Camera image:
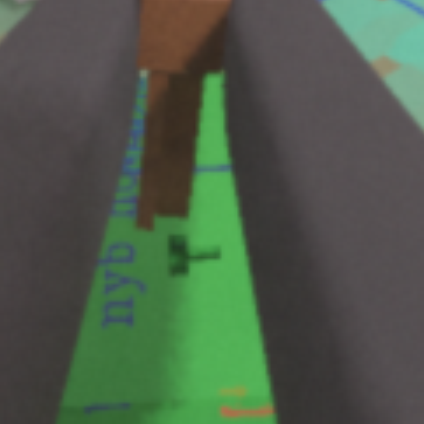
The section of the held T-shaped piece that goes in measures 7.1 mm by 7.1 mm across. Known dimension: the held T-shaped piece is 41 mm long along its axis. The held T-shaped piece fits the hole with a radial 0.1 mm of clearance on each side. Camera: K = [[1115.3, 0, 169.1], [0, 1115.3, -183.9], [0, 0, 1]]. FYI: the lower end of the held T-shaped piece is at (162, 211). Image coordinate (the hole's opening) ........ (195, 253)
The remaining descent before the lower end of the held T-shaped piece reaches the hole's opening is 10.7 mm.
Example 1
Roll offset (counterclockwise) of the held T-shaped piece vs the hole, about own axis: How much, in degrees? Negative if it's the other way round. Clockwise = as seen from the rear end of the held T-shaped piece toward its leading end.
-3
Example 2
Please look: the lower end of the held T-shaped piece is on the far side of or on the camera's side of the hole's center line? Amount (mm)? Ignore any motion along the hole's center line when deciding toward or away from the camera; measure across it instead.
2.4 mm to the camera's side
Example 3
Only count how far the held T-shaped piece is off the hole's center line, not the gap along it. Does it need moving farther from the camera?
Yes.
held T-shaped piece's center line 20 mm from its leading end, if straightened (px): (150, 92)
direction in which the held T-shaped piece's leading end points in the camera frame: [-0.07, 0.87, 0.49]
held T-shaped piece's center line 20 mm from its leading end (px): (174, 101)
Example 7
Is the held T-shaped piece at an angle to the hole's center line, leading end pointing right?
no
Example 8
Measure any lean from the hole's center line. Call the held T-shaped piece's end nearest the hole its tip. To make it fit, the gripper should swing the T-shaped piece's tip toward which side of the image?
Right
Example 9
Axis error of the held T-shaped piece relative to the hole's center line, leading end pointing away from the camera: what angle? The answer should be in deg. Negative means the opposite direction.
5
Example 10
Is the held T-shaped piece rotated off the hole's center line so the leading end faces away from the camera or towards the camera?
away
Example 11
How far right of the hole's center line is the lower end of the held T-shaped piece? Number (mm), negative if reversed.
-3.9
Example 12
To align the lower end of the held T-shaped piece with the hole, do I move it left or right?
right
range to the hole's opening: 16.8 cm
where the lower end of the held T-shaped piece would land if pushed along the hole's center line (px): (168, 270)
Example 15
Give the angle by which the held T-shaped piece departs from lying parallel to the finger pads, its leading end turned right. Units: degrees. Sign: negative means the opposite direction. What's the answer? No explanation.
-3
